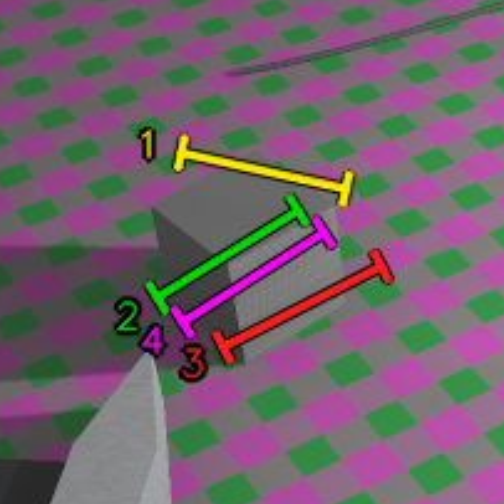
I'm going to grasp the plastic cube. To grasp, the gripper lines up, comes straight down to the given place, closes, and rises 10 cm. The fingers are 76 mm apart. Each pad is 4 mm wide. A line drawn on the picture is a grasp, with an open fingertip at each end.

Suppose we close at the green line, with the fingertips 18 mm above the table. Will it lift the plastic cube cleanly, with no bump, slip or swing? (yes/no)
yes
